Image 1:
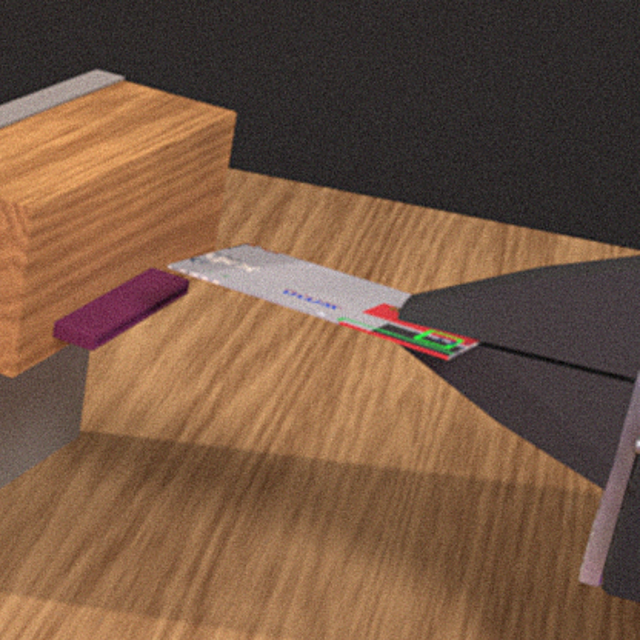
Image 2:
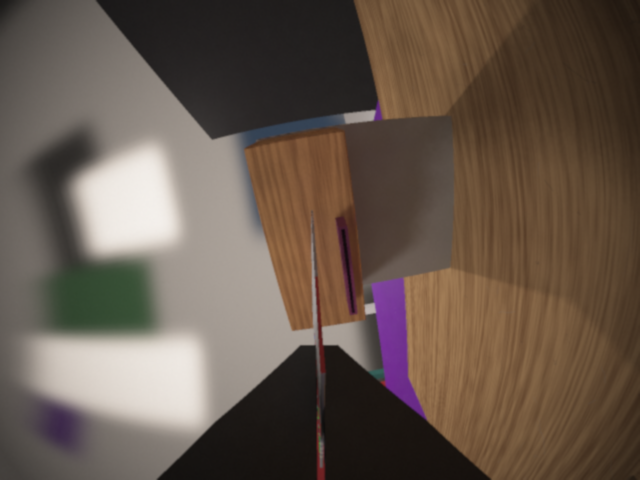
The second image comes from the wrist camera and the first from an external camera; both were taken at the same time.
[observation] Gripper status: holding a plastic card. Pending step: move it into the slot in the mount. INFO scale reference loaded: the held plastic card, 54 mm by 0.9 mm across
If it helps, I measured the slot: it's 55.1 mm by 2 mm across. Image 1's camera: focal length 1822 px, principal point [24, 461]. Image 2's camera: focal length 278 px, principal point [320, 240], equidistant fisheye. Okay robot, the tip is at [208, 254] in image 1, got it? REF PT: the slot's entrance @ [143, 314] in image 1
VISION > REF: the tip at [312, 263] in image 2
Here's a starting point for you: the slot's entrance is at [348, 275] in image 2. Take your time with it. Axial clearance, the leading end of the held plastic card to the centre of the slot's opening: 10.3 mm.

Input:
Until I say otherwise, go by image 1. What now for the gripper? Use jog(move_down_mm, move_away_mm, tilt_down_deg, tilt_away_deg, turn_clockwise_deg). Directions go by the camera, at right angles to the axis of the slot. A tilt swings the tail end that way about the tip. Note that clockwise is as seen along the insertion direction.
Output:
jog(22.8, -8.4, 0, 0, -9)

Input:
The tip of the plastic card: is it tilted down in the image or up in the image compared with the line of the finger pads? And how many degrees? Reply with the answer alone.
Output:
Up, 2 degrees
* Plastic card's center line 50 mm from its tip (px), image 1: [362, 303]
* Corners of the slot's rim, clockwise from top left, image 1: [96, 338], [186, 285], [185, 291], [96, 345]
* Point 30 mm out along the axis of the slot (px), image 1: [232, 344]
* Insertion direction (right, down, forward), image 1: [-0.83, -0.33, 0.44]
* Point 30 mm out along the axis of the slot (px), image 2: [357, 310]
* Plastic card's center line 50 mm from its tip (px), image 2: [316, 337]
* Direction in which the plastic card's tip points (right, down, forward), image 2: [-0.05, -0.43, 0.90]
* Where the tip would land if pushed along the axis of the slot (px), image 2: [312, 253]
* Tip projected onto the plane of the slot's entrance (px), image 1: [178, 244]
